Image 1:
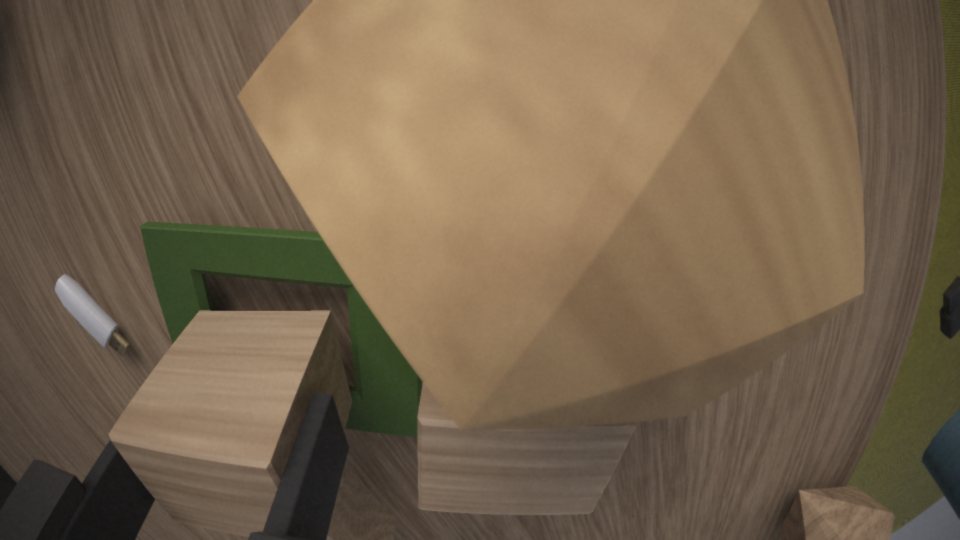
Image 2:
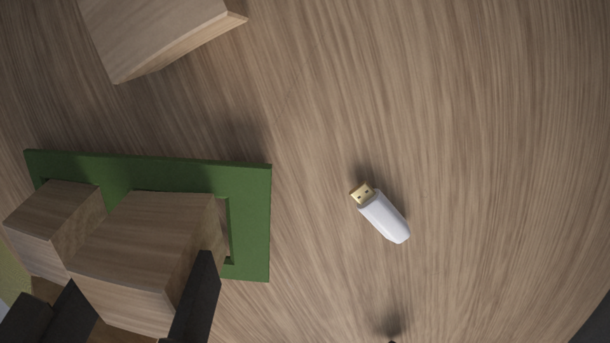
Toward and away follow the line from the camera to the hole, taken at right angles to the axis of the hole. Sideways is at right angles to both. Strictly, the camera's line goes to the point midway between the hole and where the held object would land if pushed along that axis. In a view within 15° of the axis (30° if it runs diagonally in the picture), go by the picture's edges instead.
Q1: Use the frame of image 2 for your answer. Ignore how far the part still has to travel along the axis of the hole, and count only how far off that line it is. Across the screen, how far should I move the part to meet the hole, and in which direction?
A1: 2.0 mm to the right
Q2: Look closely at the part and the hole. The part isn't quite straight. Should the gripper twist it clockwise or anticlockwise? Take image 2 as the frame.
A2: clockwise
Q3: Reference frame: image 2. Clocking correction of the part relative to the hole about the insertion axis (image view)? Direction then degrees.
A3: CW 6 deg
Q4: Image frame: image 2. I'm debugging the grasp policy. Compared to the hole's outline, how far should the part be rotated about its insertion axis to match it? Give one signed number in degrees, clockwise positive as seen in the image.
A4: 6°
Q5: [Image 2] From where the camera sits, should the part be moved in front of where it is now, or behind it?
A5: behind
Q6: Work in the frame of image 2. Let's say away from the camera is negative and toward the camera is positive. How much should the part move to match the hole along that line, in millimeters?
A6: -4.1 mm
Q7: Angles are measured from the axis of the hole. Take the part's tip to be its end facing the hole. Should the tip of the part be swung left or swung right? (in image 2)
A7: It should be swung left.
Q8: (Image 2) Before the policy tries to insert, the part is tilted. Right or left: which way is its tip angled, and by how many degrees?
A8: Right, 2 degrees
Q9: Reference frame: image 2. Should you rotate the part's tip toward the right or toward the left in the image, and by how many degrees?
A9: Toward the left, 2°
